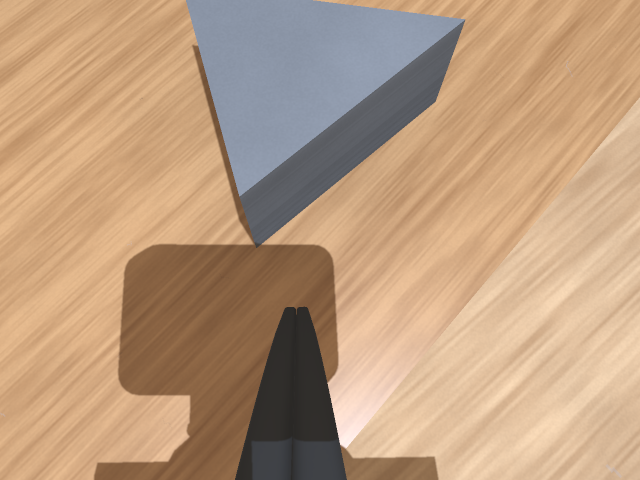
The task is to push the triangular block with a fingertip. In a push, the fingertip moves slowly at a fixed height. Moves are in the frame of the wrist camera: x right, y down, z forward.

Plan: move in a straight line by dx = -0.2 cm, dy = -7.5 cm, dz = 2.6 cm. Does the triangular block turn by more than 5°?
Yes

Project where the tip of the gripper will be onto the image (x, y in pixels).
(295, 61)
